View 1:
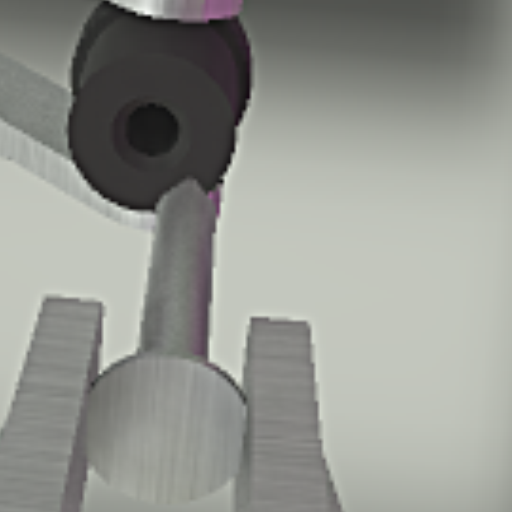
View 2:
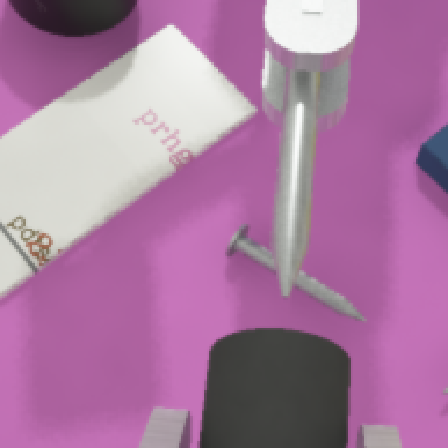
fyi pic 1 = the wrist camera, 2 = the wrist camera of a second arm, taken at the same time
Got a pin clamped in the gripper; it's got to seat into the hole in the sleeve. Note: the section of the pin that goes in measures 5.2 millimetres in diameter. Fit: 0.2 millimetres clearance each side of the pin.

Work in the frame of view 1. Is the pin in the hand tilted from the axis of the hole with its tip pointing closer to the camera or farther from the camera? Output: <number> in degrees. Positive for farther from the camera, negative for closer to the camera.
0

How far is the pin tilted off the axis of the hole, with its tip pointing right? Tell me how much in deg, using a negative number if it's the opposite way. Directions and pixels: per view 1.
0
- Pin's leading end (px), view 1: (189, 181)
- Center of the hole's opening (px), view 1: (151, 134)
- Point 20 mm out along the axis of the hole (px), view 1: (138, 212)
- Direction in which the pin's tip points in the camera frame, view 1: [0.02, -0.19, 0.98]
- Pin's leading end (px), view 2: (285, 297)
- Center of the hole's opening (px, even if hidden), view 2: (279, 360)
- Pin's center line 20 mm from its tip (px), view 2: (295, 173)
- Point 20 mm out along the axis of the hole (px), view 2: (290, 222)
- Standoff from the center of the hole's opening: 11.2 mm
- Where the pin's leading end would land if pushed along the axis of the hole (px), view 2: (279, 375)
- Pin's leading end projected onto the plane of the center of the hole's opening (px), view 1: (193, 139)
